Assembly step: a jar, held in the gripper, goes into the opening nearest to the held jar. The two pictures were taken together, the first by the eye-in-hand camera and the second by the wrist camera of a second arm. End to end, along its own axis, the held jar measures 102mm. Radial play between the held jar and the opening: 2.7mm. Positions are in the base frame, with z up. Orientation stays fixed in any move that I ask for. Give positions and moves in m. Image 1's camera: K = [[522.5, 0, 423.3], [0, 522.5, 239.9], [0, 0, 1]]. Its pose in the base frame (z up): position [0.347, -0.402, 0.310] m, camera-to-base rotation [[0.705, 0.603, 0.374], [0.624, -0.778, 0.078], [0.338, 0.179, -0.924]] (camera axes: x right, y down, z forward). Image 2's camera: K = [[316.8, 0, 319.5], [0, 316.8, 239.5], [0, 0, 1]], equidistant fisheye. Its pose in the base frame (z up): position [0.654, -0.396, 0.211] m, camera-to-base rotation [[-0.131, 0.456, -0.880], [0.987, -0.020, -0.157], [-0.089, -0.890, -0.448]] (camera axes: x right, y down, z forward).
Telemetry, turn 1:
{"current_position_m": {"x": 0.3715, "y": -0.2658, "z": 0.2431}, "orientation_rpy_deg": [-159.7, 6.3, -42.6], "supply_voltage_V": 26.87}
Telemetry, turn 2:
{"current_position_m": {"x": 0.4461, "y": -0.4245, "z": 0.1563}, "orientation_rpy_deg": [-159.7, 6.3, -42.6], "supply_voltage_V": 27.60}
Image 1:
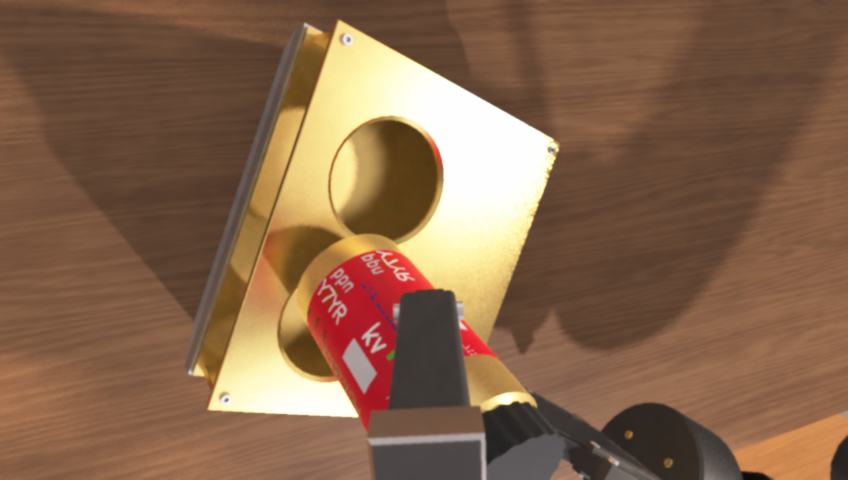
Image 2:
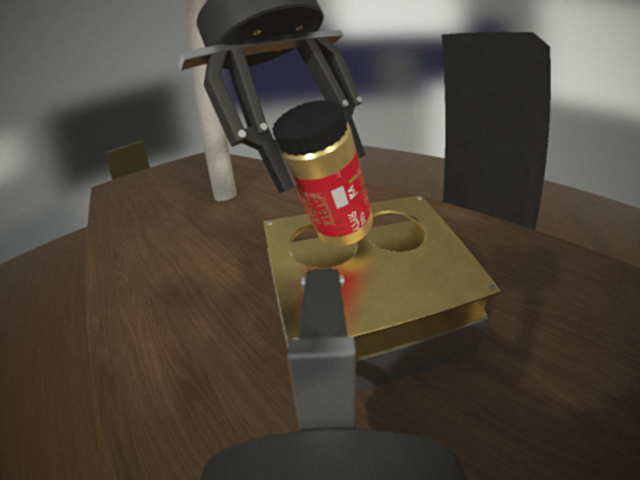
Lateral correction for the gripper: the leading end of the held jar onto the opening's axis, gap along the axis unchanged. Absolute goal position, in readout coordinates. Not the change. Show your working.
Now at {"x": 0.4461, "y": -0.4245, "z": 0.1563}
Move by {"x": 0.0145, "y": -0.0167, "z": -0.0019}
x: 0.4461 + 0.0145 = 0.4606
y: -0.4245 - 0.0167 = -0.4412
z: 0.1563 - 0.0019 = 0.1544
Answer: {"x": 0.4606, "y": -0.4412, "z": 0.1544}
